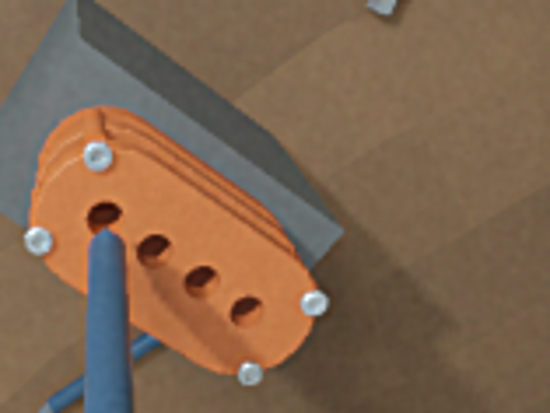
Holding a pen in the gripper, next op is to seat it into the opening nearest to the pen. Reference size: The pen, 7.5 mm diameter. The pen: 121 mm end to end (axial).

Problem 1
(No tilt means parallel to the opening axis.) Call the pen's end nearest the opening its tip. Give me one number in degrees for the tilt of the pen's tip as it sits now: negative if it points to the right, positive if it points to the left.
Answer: -2°
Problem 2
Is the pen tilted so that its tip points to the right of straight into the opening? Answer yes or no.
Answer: yes
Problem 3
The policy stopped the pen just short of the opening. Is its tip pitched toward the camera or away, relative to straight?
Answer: Its tip is pitched toward the camera.
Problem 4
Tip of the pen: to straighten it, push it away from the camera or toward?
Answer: Away
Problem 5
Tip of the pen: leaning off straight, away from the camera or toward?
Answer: Toward
